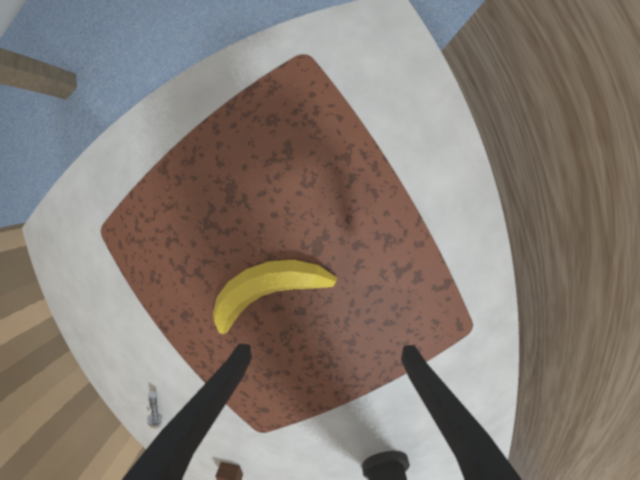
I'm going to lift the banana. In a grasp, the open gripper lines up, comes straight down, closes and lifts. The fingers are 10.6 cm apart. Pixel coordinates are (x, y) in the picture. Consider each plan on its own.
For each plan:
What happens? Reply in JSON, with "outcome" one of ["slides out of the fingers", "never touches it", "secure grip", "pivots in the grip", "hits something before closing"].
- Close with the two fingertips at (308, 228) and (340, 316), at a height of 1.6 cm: {"outcome": "slides out of the fingers"}
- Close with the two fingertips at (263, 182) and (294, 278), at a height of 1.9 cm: {"outcome": "hits something before closing"}
